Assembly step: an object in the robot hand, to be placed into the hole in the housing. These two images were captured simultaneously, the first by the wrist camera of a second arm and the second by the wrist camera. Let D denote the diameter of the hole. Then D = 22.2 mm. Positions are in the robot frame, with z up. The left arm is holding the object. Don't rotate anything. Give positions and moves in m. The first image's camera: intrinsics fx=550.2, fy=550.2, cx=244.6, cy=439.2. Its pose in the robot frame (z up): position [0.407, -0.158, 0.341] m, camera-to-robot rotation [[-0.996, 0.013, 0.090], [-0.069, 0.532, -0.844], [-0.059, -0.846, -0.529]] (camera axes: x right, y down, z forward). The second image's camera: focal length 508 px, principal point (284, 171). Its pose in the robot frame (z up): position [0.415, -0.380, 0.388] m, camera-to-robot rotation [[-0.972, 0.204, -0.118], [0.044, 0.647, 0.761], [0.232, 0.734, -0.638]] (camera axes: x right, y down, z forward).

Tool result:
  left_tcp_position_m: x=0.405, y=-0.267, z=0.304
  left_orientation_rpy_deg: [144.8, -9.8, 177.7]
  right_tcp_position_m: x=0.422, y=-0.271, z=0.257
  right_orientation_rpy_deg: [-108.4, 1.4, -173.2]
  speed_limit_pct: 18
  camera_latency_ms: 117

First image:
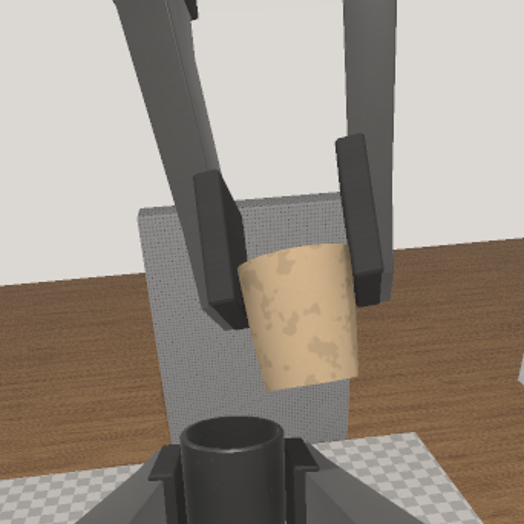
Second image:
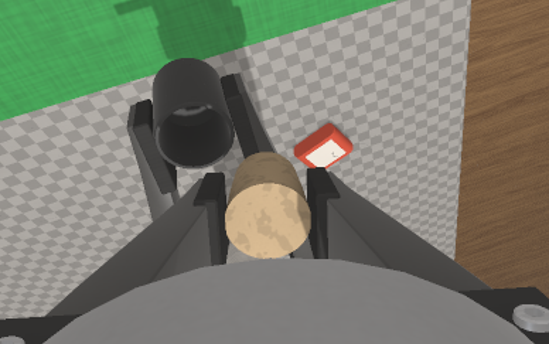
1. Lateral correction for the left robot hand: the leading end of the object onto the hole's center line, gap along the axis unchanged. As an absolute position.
x=0.423, y=-0.278, z=0.302
